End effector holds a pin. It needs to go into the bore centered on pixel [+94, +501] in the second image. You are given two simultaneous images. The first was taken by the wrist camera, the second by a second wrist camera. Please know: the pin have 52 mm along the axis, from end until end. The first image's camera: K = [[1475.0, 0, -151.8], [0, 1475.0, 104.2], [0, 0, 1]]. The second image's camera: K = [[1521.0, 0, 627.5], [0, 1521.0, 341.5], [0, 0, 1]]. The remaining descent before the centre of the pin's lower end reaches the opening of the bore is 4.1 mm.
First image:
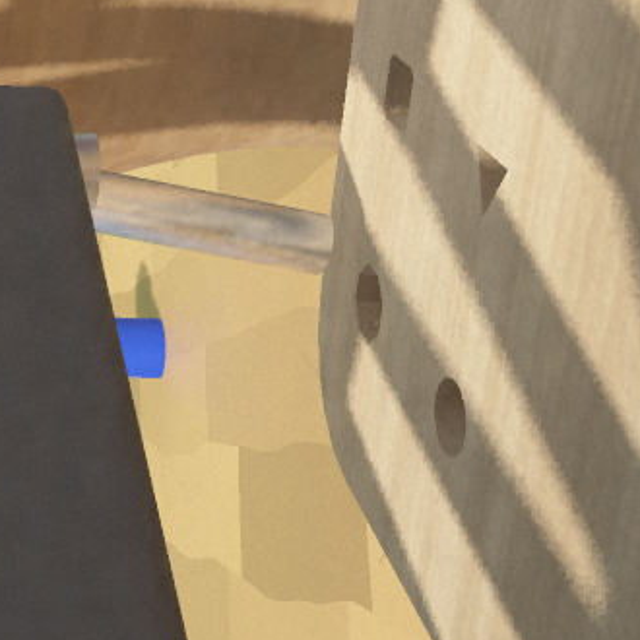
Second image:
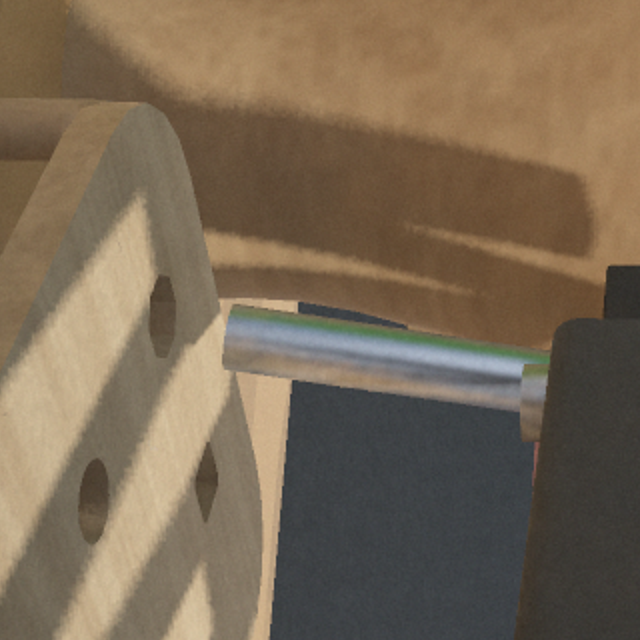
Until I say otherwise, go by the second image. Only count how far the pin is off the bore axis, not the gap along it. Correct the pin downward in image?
Yes
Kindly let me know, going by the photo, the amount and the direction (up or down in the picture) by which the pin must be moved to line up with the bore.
Down, 13.1 mm
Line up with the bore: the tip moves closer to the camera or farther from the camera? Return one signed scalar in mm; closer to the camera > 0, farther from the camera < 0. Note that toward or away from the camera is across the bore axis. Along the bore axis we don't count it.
19.2
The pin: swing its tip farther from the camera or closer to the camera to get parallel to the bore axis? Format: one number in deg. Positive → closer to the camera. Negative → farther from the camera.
-8
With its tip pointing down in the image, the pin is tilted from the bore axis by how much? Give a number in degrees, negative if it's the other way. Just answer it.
-7
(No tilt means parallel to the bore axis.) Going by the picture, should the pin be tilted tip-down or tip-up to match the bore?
tip-down
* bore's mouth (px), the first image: (449, 417)
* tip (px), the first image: (320, 244)
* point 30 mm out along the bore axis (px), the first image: (66, 408)
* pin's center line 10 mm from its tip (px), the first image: (215, 224)
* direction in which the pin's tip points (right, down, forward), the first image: [0.98, 0.19, 0.04]
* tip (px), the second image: (229, 336)
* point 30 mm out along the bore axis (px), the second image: (509, 510)
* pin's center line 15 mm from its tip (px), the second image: (405, 362)
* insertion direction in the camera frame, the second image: [-1.00, -0.02, 0.01]
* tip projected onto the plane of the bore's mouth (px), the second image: (181, 335)
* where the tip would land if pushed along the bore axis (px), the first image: (365, 245)
